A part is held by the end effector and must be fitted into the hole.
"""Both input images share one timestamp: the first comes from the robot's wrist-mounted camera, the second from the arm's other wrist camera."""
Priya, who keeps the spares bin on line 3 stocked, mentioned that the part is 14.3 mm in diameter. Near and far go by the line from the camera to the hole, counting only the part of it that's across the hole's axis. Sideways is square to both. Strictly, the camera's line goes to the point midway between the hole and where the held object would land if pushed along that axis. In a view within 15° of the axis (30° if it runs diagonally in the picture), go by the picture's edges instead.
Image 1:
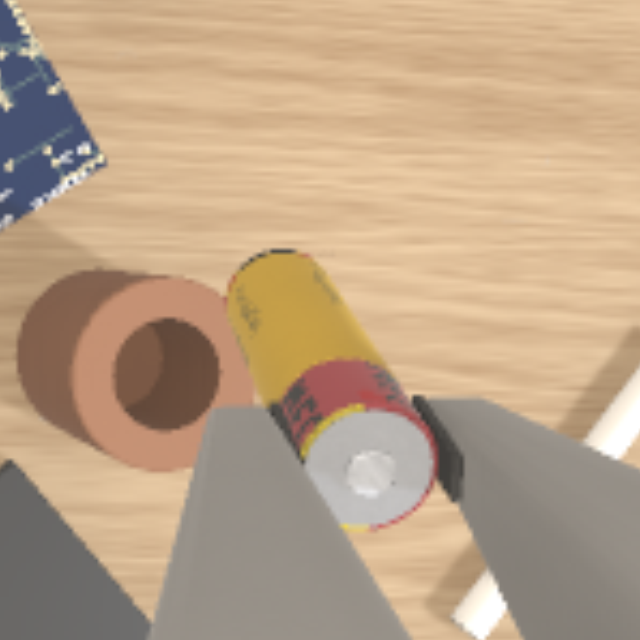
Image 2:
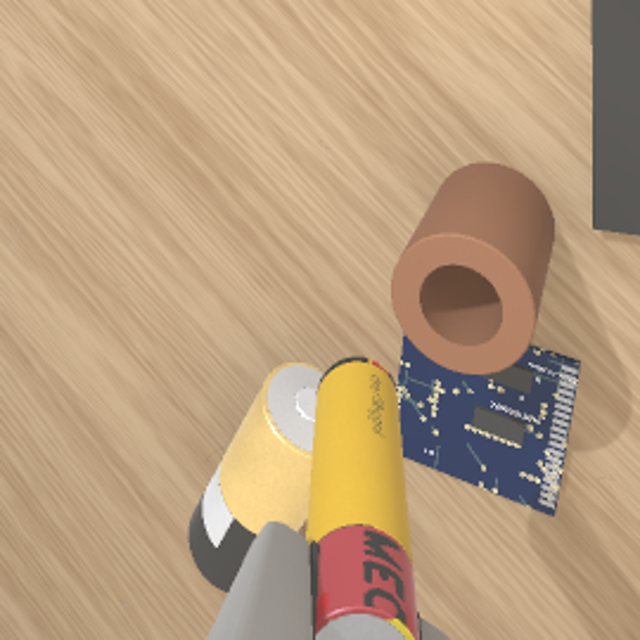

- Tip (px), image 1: (278, 299)
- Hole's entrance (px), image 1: (167, 375)
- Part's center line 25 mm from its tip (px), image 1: (316, 372)
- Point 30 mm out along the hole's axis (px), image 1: (244, 398)
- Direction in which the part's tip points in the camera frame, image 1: [-0.02, -0.36, 0.93]
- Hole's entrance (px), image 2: (460, 305)
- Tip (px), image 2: (357, 395)
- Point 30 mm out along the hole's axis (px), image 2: (420, 410)
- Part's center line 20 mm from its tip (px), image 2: (357, 478)
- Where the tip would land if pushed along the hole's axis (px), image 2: (396, 316)
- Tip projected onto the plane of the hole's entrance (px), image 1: (212, 291)
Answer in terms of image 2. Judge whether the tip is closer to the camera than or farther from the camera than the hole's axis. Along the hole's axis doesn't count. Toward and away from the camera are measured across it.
Farther
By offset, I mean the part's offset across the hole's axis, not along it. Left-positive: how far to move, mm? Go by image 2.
-10 mm
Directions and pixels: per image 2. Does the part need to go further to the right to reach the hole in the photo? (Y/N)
Y
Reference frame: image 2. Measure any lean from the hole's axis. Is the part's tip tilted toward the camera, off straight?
No.
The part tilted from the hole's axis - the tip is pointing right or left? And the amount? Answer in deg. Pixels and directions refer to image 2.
17° left
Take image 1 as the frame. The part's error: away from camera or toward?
Away from the camera.
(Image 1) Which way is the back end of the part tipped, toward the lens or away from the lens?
Toward the lens
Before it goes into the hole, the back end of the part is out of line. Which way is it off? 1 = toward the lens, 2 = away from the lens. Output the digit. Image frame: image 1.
1
